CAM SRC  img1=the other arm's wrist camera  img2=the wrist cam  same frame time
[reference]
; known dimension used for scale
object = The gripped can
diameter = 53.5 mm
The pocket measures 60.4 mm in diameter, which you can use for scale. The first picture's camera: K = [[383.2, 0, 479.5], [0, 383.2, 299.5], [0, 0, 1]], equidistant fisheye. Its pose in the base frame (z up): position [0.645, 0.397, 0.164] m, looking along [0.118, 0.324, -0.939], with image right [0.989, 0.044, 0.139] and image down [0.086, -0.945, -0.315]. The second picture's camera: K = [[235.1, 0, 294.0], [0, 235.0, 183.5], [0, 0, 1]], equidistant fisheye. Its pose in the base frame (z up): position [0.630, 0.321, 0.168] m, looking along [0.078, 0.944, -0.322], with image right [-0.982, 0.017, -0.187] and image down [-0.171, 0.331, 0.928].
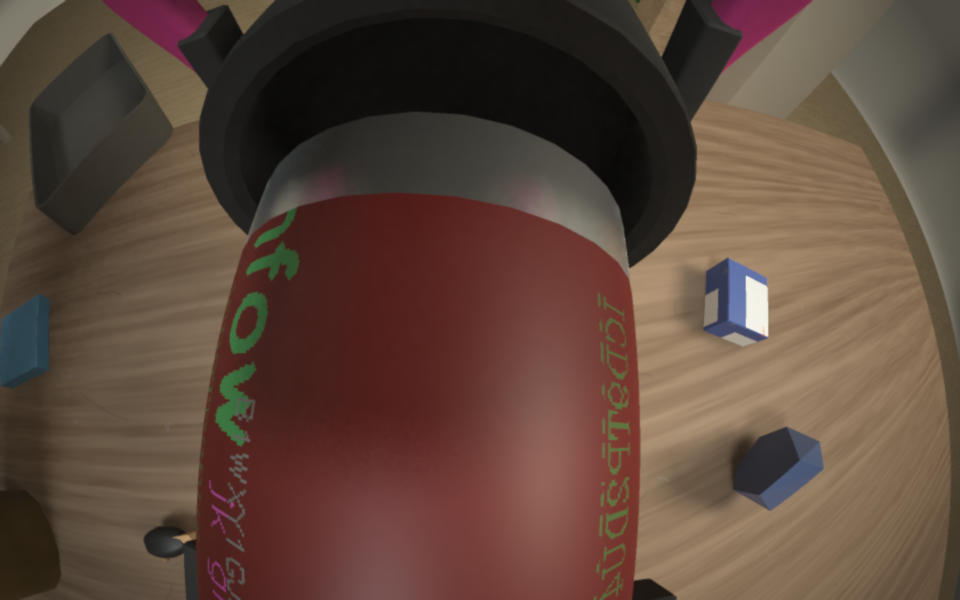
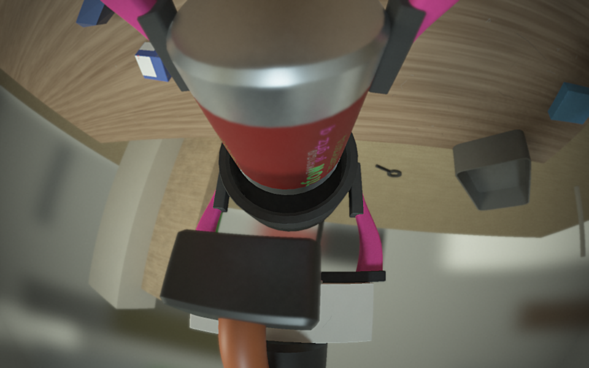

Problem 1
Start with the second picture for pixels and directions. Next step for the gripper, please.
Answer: Shift the gripped can 0.0041 m to the near side. Then push it straight in.
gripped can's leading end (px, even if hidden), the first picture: (440, 239)
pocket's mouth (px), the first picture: (439, 218)
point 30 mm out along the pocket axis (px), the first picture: (421, 436)
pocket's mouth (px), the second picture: (287, 152)
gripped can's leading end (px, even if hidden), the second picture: (287, 144)
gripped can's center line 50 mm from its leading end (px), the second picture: (281, 75)
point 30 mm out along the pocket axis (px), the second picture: (282, 120)
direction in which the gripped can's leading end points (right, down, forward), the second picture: [0.01, 0.28, 0.96]
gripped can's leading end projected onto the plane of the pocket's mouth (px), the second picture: (287, 144)
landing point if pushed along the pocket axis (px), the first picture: (441, 234)
